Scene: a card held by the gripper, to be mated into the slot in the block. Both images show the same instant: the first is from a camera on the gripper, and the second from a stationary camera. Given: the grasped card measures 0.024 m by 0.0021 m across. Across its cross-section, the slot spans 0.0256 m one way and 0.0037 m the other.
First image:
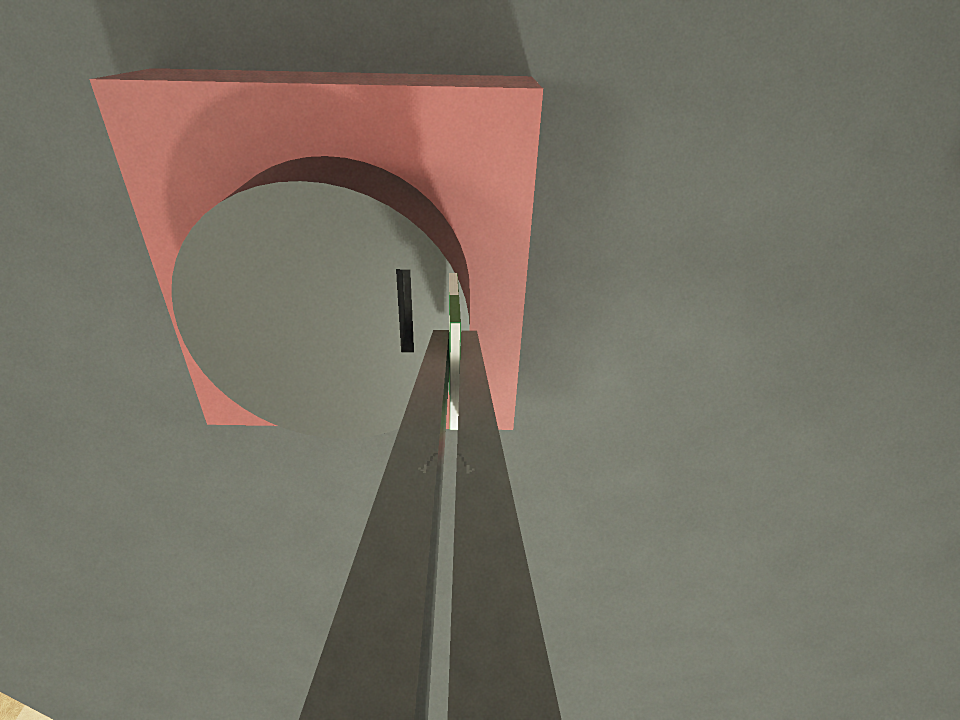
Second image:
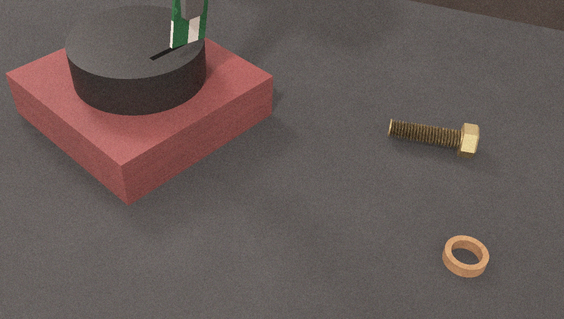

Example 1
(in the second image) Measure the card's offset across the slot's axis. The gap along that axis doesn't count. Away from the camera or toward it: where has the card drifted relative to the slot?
Toward it

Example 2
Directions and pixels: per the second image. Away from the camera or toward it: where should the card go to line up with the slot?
Away from it

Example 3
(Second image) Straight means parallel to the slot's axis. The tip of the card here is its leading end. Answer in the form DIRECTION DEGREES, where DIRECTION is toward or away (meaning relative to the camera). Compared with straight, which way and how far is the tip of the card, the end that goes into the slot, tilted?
toward 3

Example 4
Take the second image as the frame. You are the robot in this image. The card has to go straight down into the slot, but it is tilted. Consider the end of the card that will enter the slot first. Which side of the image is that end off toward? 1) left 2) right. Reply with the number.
1

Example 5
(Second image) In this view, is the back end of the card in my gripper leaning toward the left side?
No

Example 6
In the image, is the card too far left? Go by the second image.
No
